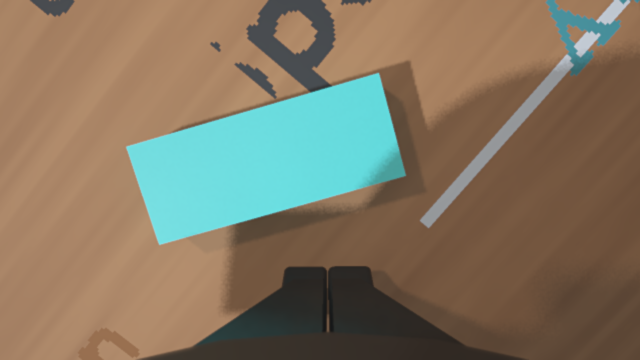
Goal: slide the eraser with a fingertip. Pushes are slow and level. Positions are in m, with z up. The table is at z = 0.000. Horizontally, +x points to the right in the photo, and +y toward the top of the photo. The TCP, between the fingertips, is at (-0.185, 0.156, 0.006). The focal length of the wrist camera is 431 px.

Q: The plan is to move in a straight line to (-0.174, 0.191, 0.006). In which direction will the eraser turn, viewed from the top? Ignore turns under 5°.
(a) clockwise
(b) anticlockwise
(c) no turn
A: b

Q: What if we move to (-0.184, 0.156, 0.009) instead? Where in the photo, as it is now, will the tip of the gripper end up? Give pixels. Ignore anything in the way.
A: (333, 301)
